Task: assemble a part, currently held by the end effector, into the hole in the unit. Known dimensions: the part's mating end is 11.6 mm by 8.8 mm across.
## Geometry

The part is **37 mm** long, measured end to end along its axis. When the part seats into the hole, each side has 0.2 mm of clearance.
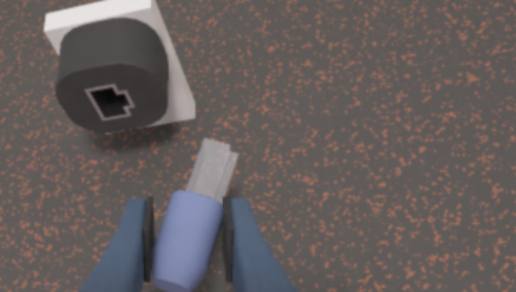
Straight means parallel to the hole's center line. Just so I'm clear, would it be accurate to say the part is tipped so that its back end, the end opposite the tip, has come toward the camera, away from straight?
No
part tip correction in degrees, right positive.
-18
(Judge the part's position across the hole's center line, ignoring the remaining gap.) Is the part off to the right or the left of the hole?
It's off to the right.
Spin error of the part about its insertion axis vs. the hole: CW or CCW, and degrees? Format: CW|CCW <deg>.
CW 15
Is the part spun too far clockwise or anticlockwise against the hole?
clockwise
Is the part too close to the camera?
Yes.
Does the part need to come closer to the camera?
No.
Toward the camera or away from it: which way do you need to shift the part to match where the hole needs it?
Away
